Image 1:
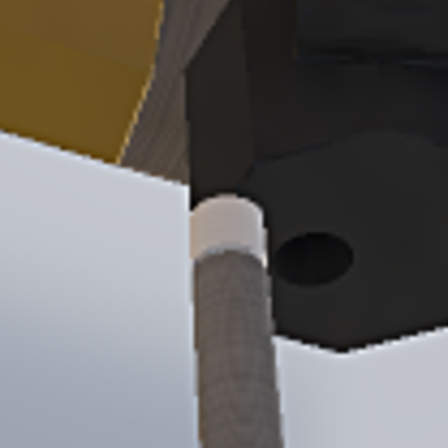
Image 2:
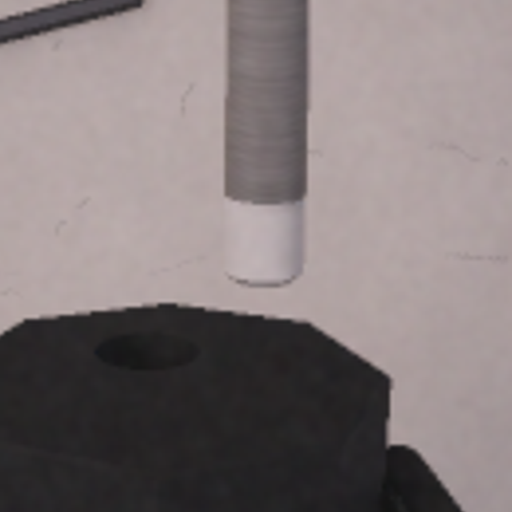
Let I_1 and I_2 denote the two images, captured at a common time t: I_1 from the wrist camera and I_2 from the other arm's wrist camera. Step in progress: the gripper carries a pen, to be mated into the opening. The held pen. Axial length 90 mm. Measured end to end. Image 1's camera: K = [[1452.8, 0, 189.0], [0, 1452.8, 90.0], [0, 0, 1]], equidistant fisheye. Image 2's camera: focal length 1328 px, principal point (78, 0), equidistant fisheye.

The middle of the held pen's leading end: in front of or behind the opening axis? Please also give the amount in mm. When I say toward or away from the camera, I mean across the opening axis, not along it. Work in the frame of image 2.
11.9 mm behind
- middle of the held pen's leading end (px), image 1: (225, 215)
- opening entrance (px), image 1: (312, 260)
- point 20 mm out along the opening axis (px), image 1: (329, 394)
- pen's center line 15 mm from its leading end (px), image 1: (232, 318)
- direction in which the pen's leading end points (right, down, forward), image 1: [-0.03, -0.67, 0.74]
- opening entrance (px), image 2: (147, 351)
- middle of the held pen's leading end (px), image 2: (263, 278)
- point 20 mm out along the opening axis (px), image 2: (148, 145)
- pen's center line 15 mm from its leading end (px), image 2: (266, 135)
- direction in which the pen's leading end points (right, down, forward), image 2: [0.01, 0.99, 0.10]
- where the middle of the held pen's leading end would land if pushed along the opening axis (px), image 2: (262, 310)
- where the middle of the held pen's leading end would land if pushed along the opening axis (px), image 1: (223, 192)
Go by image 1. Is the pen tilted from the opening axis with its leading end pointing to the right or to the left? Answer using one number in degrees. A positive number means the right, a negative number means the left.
0.0
